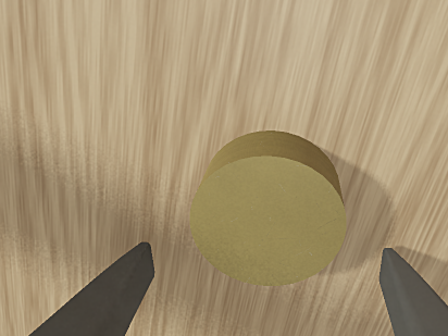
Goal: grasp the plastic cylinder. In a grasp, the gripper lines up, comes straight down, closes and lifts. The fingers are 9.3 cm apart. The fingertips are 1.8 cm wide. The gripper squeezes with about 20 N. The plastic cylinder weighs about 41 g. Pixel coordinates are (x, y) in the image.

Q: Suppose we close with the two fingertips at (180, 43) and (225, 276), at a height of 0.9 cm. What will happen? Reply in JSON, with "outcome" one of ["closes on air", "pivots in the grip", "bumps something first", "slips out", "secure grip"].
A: {"outcome": "slips out"}
